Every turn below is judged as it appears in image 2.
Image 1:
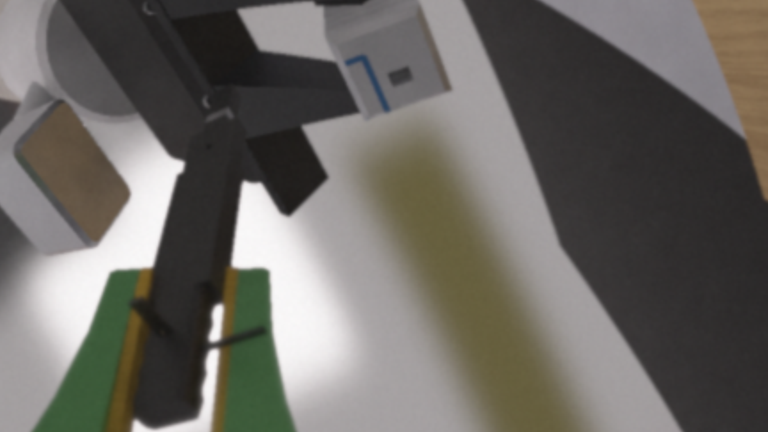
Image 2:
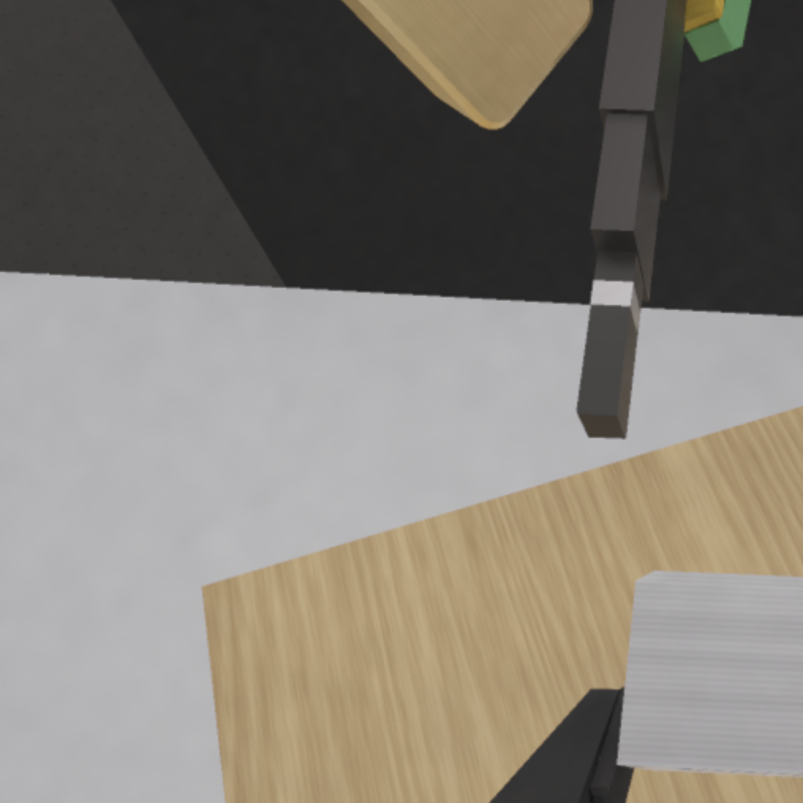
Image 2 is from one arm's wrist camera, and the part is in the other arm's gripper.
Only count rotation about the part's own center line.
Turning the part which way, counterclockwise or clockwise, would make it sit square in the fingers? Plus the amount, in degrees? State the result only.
26° counterclockwise
